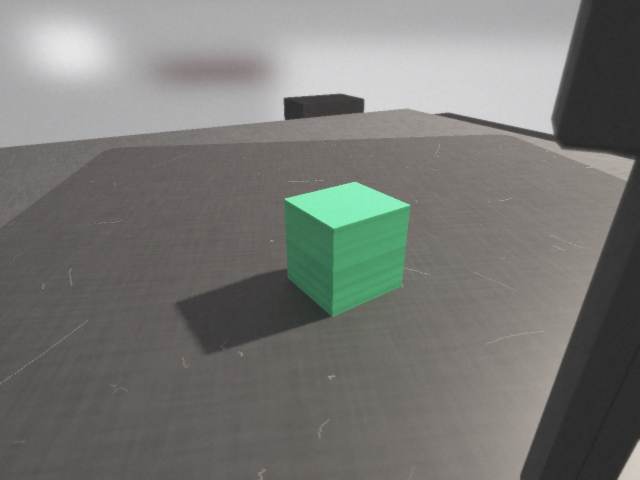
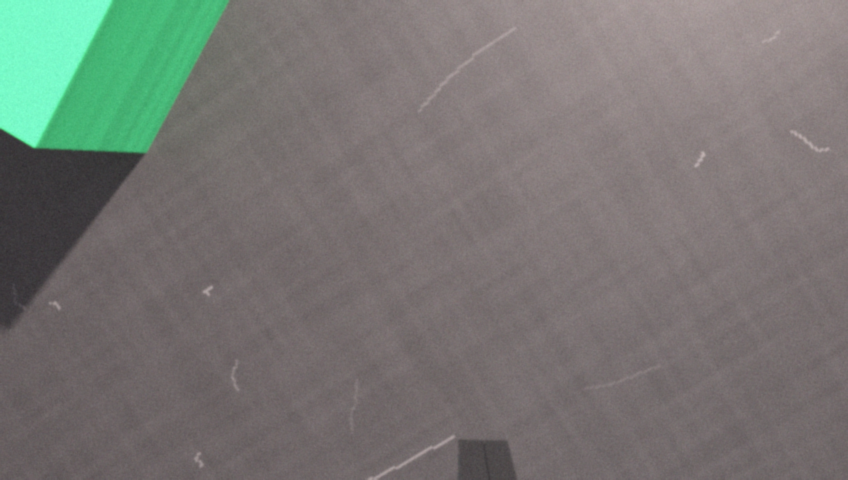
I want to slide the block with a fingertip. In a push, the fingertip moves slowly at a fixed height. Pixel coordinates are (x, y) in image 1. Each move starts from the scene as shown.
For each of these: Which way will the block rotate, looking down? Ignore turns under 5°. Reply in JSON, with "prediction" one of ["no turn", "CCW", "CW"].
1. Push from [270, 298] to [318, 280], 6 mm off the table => {"prediction": "no turn"}
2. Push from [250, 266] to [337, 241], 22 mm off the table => {"prediction": "no turn"}
